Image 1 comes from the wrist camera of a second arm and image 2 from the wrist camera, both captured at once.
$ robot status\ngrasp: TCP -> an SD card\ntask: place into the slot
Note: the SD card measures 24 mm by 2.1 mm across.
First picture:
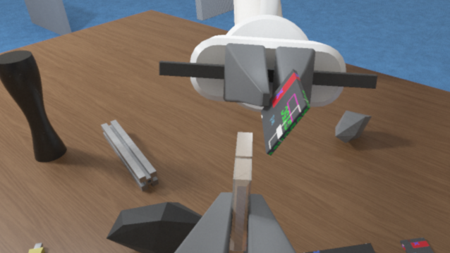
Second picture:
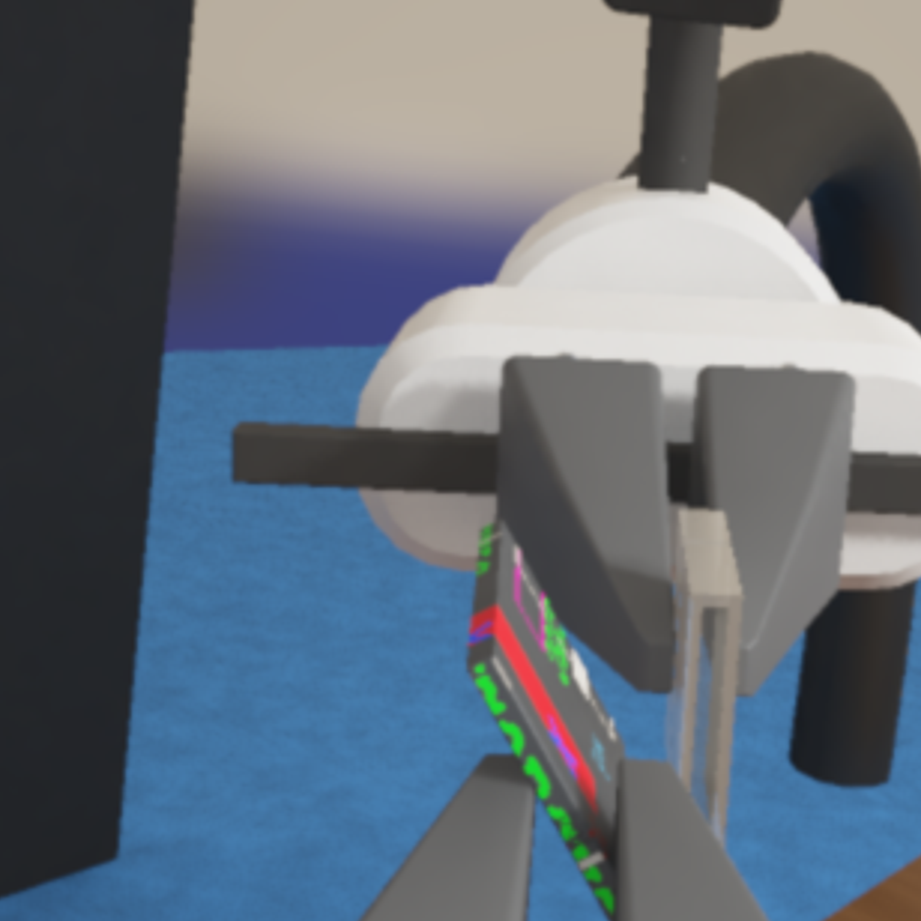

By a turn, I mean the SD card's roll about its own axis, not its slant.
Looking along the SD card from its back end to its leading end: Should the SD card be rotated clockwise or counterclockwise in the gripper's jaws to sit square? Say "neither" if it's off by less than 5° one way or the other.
Clockwise
